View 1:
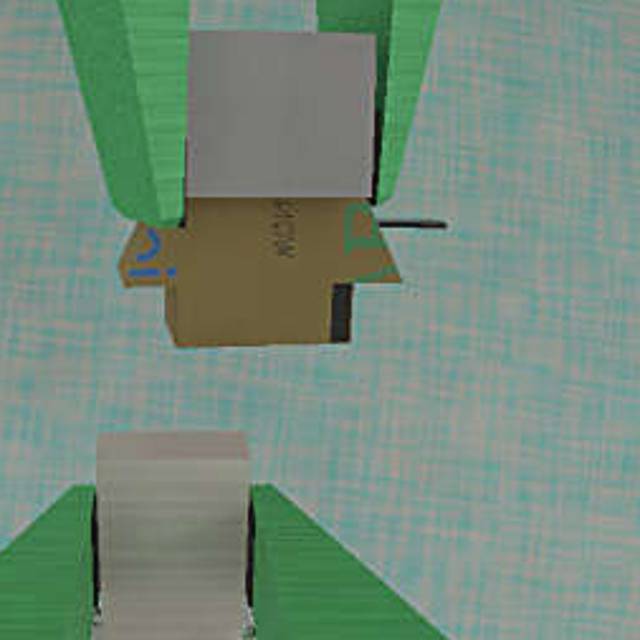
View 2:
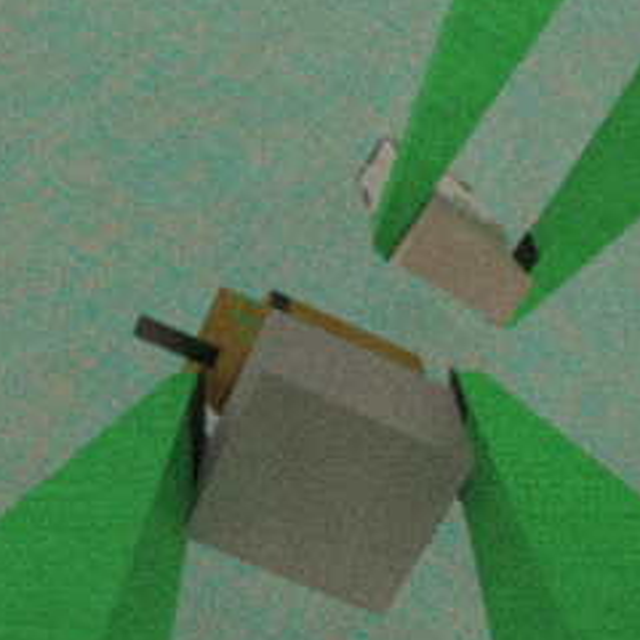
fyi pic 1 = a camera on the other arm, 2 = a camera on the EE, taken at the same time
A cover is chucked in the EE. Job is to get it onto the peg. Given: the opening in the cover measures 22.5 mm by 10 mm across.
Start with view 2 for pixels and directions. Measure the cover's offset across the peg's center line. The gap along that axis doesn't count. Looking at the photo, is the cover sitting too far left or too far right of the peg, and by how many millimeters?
Too far left, 27 mm
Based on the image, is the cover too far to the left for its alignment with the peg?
Yes
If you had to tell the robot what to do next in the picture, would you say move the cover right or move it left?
I'd say move it right.
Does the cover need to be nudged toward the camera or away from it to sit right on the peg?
Toward it
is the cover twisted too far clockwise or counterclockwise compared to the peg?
counterclockwise
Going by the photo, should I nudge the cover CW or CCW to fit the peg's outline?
Nudge it 6° CW.
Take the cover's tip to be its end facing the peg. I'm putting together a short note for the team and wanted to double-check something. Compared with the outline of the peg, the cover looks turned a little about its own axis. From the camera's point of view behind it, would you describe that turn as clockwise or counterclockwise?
Counterclockwise
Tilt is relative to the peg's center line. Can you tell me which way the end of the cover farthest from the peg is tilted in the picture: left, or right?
Left
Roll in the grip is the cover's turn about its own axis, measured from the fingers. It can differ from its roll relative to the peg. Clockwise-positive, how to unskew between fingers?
-26°
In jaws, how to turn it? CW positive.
-26°
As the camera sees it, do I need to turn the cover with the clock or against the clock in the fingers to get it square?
against
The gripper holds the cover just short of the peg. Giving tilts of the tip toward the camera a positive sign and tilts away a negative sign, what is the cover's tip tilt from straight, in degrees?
+2°
